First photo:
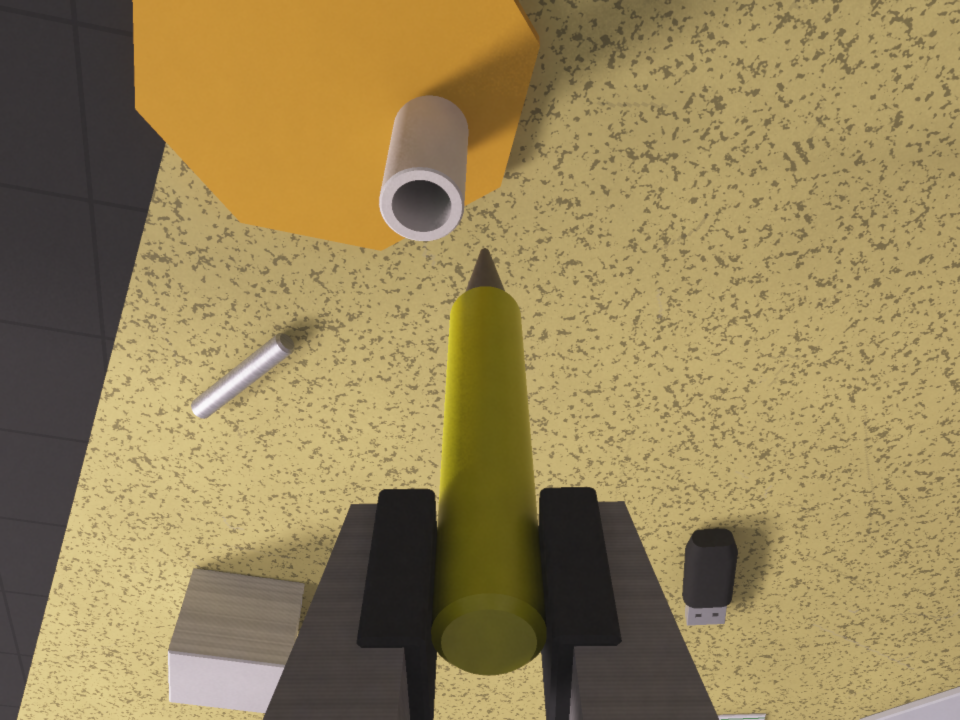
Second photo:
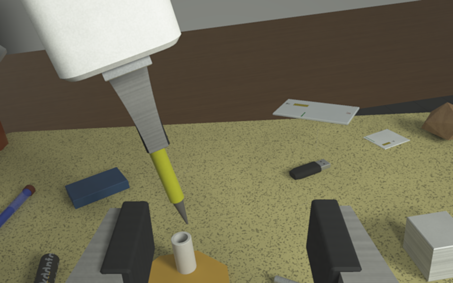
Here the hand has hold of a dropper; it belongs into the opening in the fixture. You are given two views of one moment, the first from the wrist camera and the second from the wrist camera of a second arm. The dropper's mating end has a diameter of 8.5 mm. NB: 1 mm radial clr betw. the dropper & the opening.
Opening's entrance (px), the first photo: (421, 206)
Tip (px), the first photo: (484, 252)
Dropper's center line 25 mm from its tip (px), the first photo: (485, 320)
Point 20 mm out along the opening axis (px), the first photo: (413, 273)
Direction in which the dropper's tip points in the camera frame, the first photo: [0.00, -0.52, 0.85]
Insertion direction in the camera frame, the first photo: [0.02, -0.66, 0.76]
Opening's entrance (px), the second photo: (180, 237)
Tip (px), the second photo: (187, 223)
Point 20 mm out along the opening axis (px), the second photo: (176, 215)
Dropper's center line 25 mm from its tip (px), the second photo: (176, 197)
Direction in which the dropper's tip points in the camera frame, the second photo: [0.26, 0.84, 0.48]
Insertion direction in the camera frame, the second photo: [0.10, 0.88, 0.46]
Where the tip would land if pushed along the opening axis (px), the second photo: (187, 225)
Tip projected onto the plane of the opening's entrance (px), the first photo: (484, 244)
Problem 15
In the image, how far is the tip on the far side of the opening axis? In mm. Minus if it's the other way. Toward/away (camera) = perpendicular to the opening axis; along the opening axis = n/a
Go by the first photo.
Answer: 6.9
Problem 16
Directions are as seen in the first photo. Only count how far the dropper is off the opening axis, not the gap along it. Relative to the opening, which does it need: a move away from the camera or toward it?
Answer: toward
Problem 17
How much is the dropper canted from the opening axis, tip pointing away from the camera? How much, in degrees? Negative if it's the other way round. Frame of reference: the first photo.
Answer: 10
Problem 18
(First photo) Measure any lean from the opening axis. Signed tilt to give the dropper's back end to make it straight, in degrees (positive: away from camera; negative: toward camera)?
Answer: +10°
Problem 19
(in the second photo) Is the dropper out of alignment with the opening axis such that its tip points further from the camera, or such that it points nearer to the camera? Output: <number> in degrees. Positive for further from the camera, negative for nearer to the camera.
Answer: 0
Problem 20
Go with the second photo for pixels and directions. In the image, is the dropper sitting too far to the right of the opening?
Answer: Yes
